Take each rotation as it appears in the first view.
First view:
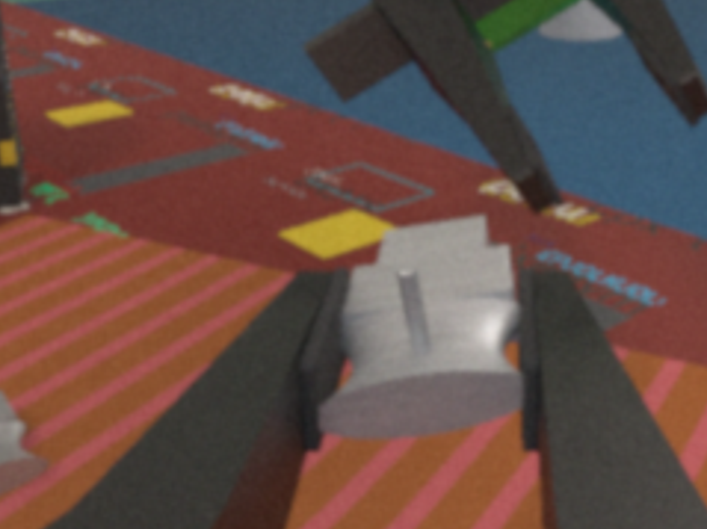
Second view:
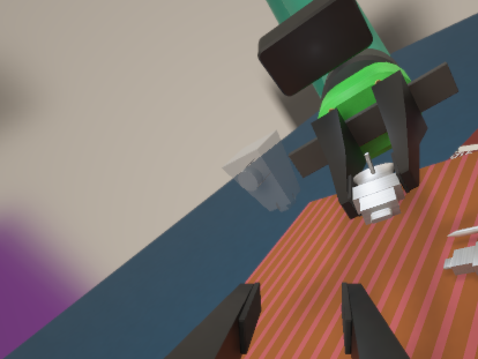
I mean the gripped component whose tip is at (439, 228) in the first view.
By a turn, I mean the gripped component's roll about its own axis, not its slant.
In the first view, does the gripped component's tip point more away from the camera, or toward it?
away
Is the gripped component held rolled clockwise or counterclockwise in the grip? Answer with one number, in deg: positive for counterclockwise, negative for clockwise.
8.8
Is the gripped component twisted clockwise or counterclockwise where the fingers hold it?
counterclockwise
